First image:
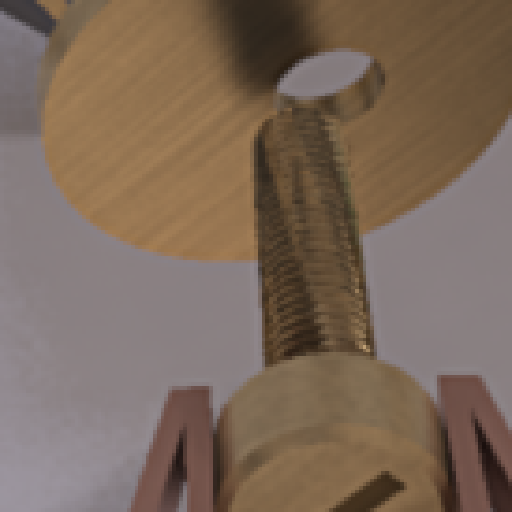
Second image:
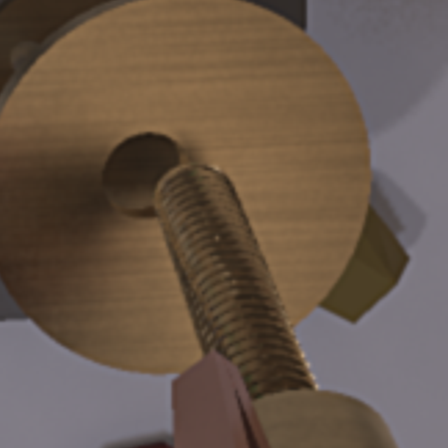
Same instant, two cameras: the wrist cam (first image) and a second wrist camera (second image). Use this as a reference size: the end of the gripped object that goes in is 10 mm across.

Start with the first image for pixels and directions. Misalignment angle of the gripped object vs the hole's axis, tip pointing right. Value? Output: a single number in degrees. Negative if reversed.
+5

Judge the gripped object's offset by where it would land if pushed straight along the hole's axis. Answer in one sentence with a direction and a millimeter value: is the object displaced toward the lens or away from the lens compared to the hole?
It is displaced 1 mm away from the lens.

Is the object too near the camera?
No

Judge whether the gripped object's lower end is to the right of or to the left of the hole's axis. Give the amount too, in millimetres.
4 mm left

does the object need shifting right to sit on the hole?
yes

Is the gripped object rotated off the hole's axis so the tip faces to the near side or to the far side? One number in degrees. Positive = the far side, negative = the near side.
+18

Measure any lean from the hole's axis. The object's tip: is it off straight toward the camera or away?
Away, by 18°.
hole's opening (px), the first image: (329, 90)
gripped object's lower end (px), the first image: (299, 145)
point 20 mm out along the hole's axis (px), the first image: (374, 243)
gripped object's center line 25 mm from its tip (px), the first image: (313, 294)
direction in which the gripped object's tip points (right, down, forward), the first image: [0.02, -0.68, 0.74]
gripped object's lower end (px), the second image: (192, 192)
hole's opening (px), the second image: (146, 176)
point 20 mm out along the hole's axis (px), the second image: (196, 222)
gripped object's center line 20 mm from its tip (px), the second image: (230, 295)
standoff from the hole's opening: 5 mm
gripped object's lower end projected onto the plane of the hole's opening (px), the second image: (180, 182)
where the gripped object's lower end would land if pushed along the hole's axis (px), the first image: (290, 111)
